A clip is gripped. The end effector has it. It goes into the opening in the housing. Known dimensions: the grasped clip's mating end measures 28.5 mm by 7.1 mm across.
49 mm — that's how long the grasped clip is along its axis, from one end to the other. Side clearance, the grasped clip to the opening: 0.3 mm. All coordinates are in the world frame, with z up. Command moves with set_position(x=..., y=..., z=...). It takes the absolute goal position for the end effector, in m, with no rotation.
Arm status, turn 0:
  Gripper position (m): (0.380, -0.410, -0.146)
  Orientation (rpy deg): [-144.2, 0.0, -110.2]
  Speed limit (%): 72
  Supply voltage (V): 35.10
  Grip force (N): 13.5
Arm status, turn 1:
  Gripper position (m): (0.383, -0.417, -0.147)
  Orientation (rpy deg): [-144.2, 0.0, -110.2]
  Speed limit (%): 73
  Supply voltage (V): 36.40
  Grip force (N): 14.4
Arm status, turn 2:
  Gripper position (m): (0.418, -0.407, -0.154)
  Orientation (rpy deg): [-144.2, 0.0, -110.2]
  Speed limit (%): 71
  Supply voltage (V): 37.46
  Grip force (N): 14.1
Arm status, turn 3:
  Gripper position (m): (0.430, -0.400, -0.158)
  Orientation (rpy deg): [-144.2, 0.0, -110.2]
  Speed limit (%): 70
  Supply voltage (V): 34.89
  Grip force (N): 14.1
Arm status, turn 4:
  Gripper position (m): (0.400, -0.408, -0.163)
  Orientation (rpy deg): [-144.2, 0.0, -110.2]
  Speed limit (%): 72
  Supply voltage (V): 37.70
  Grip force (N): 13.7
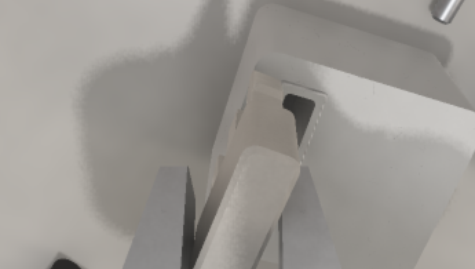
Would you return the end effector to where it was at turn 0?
set_position(x=0.380, y=-0.410, z=-0.146)

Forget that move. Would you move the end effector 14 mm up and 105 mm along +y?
set_position(x=0.400, y=-0.303, z=-0.149)
